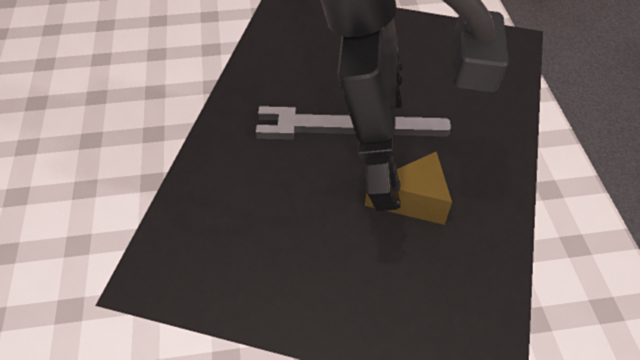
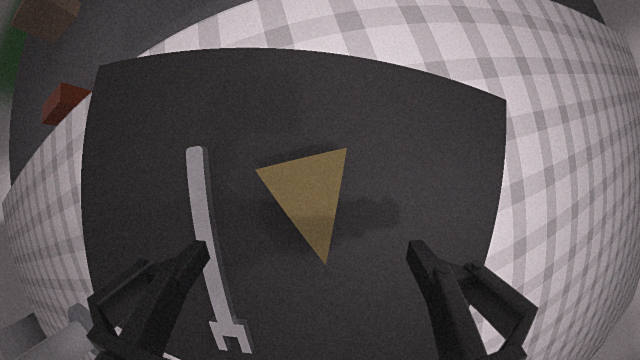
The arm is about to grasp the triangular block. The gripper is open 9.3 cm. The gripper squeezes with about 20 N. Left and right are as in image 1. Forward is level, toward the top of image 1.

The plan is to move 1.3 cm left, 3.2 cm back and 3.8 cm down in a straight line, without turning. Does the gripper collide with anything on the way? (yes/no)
no
